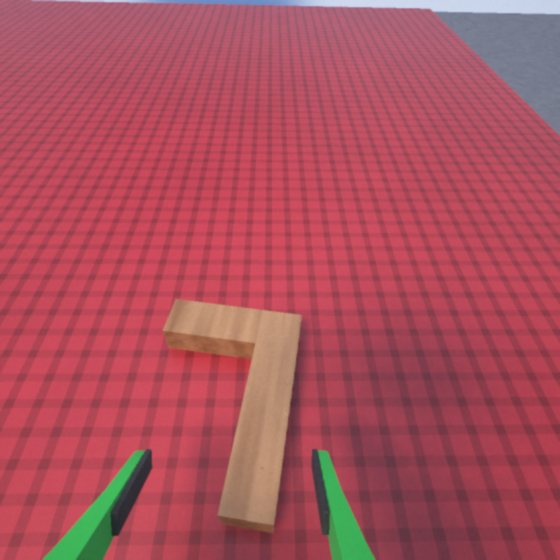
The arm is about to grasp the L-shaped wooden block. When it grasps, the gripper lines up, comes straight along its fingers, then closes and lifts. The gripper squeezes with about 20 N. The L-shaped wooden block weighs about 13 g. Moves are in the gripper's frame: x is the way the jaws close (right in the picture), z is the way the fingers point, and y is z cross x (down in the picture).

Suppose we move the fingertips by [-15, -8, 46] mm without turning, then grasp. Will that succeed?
No.

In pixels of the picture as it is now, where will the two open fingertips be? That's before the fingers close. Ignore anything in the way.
[148, 365] and [259, 365]
